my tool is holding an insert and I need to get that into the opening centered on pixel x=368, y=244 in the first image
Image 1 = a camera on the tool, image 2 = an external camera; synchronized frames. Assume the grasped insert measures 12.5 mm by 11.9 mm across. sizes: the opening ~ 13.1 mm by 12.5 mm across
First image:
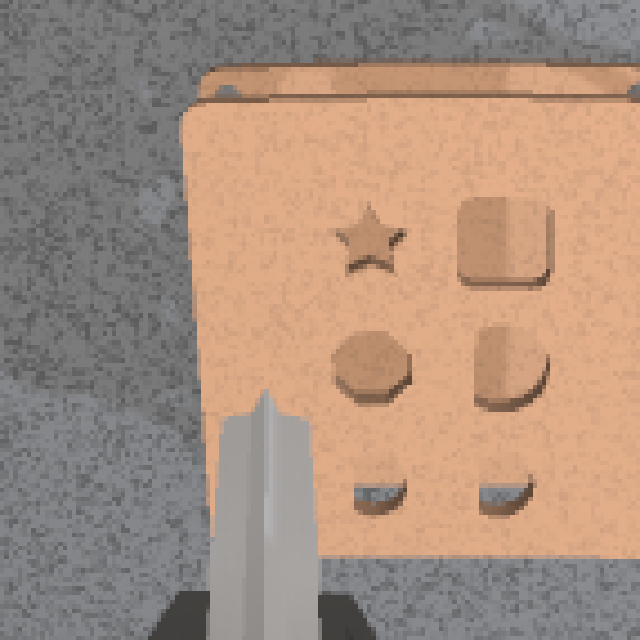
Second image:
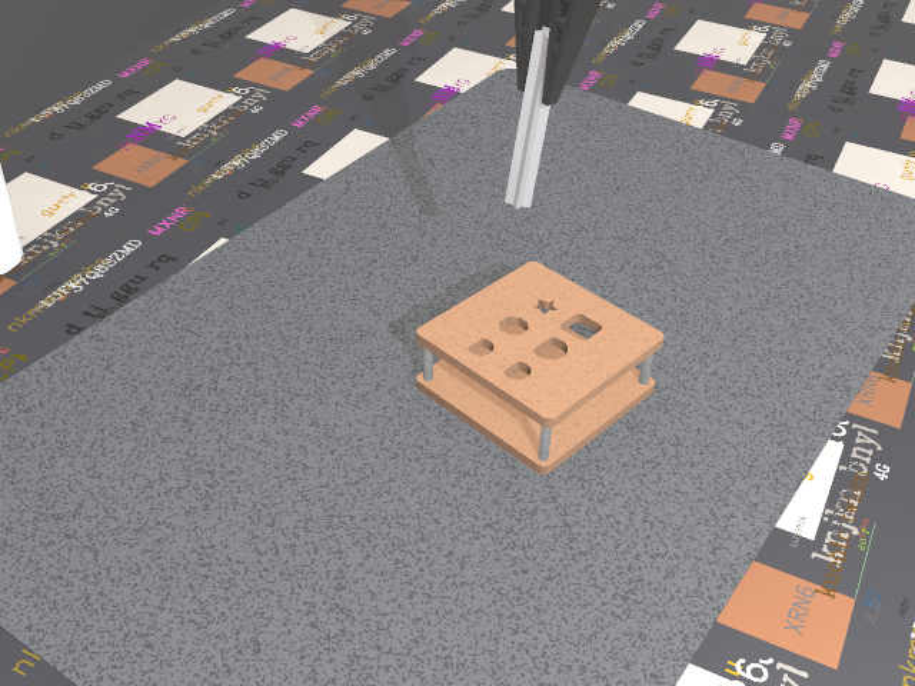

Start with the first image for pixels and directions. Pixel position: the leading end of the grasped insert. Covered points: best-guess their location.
(265, 432)

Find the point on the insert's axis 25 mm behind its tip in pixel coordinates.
(265, 500)

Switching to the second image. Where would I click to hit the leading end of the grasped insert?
(518, 202)

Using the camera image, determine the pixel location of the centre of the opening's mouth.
(545, 305)

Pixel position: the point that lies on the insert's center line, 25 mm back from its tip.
(526, 156)

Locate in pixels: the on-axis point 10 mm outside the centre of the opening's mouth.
(546, 290)

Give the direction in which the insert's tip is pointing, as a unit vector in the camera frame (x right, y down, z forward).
[-0.12, 0.77, 0.63]

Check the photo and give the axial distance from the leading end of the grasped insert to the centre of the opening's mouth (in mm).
58.6

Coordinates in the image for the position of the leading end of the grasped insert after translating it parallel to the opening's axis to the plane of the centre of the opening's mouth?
(510, 300)

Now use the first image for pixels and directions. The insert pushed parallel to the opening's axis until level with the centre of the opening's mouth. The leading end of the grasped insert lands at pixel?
(285, 295)

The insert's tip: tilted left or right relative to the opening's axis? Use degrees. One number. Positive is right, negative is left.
-3

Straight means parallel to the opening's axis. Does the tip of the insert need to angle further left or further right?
Further right

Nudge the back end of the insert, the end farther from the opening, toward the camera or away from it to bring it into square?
Away from it

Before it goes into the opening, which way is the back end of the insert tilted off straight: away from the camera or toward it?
The back end is tilted 5° toward the camera.

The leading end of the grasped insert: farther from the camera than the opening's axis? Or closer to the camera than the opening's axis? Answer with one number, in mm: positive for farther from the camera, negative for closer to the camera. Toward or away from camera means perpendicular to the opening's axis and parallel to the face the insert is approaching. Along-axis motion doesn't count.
10.8

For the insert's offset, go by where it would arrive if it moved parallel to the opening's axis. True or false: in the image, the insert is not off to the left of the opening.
False

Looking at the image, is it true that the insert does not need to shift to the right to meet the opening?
No

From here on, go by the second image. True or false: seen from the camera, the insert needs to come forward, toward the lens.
True

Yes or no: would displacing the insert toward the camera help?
Yes

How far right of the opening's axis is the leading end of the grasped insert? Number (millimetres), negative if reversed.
-17.6

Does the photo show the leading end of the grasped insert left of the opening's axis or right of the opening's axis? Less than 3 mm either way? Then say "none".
left
